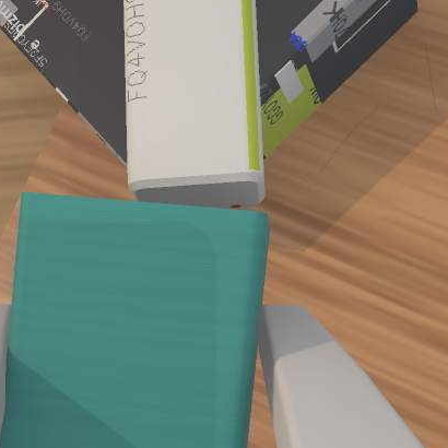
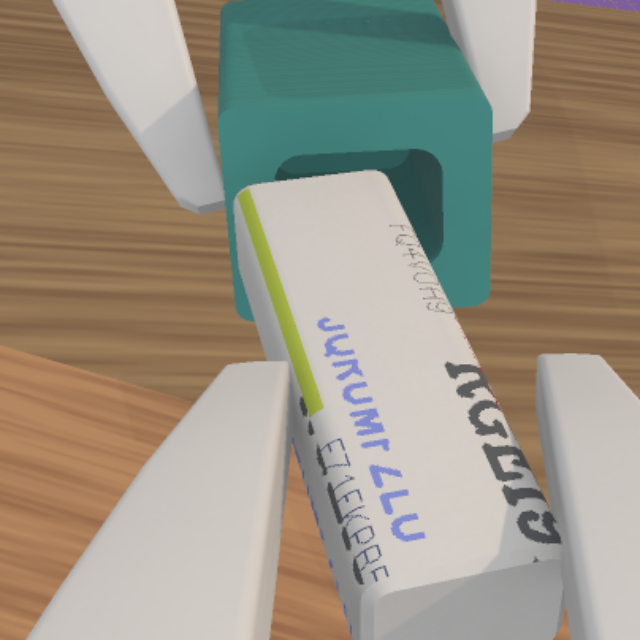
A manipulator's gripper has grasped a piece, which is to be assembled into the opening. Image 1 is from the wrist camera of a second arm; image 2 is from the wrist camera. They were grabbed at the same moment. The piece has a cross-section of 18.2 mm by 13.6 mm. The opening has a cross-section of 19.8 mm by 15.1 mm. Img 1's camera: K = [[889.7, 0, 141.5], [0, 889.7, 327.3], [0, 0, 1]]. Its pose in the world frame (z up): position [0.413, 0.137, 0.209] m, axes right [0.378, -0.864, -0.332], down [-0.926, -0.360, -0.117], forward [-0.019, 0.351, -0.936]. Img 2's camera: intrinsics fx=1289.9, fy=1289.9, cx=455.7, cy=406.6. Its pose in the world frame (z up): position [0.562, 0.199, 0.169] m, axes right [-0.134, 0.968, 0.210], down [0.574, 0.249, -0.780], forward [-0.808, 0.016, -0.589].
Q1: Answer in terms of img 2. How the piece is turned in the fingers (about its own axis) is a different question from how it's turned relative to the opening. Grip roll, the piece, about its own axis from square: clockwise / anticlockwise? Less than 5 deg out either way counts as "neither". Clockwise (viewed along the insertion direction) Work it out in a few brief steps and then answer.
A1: Across its tip, its midline runs from (242,232) to (380,214)
Square in the fingers, that would run from (242,235) to (380,211)
So it's rolled about 3° clockwise
Answer: neither
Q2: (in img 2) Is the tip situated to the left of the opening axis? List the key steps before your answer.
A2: Tip at (312,223), opening at (360,212)
Gap along the axis ≈ 2.3 mm
Pushed straight in, it lands at (311,215)
Its miss has a component of 49.0 px to the left
Scale that way ≈ 8.45 px/mm
Offset = 49.0 / 8.45 = 5.8 mm
Answer: yes
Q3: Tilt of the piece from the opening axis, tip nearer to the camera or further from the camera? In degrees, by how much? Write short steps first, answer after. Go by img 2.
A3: If it were straight, the piece would be seen about 23° from end-on
It's seen about 35° from end-on
Its tail end leans 35 - 23 = 12° further from the camera, so its tip points nearer to the camera
Answer: nearer, 12 deg
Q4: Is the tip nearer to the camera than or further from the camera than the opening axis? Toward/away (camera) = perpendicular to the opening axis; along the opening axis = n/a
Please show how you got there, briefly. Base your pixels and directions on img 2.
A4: Img 2: tip at (312,223), opening at (360,212)
Img 1: tip at (198,198), opening at (154,211)
Let g be the gap along the axis, d the offset away from img 2's camera, and s the offset to the right in img 2
s ≈ -5.8 mm
In img 2 it looks 0.0 mm out along the axis: 0.39 g + 0.92 d + 0.04 s = 0.0
In img 1 it looks 2.4 mm out along the axis: 1.0 g - 0.08 d = 2.4
Solving: g = 2.3 mm, d = -0.7 mm
Answer: nearer
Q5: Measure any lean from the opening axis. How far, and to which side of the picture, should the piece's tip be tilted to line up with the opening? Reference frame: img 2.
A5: 7° to the right
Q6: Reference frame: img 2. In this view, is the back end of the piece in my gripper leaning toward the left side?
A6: No
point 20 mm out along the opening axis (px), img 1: (169,66)
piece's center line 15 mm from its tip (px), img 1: (194,95)
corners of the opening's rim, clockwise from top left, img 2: (272,156), (442,147), (443,265), (281,276)
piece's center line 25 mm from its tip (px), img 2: (364,355)
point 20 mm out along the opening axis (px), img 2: (376,285)
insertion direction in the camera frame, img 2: [-0.15, -0.51, 0.85]
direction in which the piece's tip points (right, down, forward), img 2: [-0.29, -0.65, 0.70]
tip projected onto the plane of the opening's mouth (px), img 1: (196,215)
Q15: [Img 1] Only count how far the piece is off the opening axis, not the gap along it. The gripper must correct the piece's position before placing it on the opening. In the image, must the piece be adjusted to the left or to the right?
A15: To the left
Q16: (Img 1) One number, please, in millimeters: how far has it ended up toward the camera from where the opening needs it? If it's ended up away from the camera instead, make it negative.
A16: +0.8 mm
